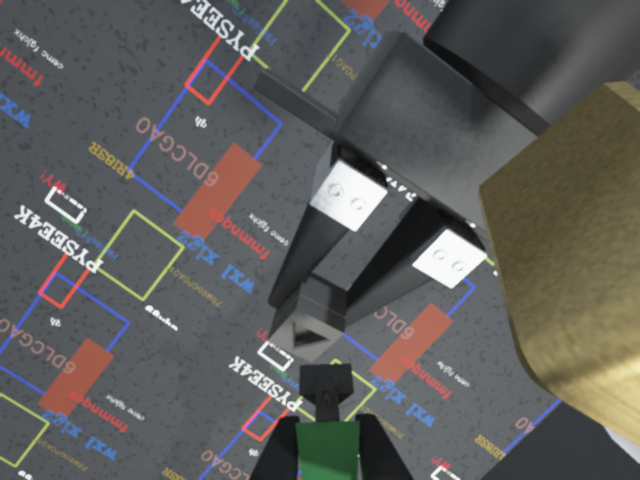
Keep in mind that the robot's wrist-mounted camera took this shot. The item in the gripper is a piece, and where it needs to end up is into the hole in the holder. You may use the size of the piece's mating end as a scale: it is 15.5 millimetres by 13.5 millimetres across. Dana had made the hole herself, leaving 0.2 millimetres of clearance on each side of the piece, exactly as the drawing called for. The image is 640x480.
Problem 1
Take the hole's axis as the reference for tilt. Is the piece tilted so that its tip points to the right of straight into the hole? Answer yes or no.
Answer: no

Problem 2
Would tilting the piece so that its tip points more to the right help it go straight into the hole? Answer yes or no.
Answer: yes

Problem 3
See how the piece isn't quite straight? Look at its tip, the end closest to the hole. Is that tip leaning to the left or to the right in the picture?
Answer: Left

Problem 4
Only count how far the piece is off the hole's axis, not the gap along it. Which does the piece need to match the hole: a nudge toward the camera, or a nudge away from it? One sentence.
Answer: It needs a nudge away from the camera.

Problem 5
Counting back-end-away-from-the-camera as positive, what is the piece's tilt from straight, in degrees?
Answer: 4.2 degrees

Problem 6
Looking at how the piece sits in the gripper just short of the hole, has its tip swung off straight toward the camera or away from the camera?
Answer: Its tip has swung 4.2° toward the camera.

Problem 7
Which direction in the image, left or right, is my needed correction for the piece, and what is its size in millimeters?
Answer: Left, 9 mm

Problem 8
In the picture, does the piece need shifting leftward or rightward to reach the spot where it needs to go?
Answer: It needs shifting leftward.

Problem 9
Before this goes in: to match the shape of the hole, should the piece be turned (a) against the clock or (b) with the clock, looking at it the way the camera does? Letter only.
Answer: b

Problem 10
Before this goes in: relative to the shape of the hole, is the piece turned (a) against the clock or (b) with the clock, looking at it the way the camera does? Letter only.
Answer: a
